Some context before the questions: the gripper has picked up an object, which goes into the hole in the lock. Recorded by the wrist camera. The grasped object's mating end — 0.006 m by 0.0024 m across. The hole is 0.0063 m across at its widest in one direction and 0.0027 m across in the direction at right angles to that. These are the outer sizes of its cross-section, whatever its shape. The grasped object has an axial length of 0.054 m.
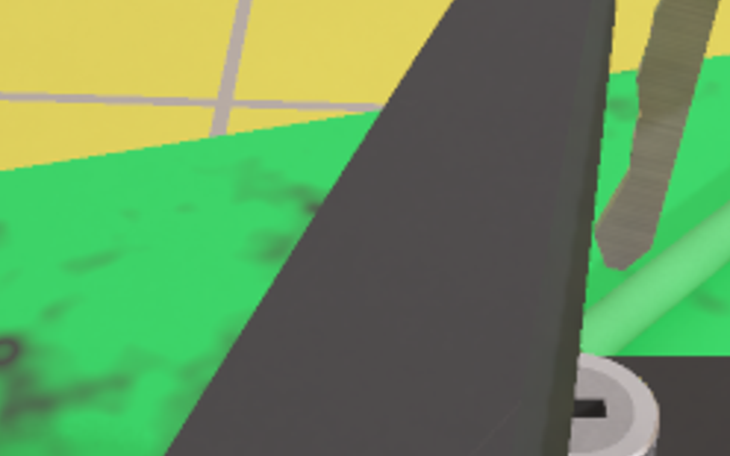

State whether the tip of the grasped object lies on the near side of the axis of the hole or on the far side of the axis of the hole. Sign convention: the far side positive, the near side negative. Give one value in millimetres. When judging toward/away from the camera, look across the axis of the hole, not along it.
7.1

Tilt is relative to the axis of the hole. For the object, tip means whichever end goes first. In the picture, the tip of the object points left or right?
left

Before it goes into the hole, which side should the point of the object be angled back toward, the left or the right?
It should be angled back toward the right.

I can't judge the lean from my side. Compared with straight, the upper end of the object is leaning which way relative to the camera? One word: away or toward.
away

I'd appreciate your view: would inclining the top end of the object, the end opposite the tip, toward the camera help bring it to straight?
Yes

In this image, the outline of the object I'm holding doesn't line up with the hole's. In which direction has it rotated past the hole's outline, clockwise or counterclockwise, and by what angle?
Clockwise, 9°.

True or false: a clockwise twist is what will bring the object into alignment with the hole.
False

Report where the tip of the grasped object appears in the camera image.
(615, 263)

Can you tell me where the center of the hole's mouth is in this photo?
(574, 408)

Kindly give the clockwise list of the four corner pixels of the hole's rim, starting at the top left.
(541, 398), (604, 398), (607, 418), (543, 418)

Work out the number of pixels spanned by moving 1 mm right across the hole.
10.1

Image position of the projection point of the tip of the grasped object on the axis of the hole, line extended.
(588, 305)

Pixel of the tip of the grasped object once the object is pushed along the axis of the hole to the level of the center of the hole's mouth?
(601, 362)

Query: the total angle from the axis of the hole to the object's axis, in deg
11
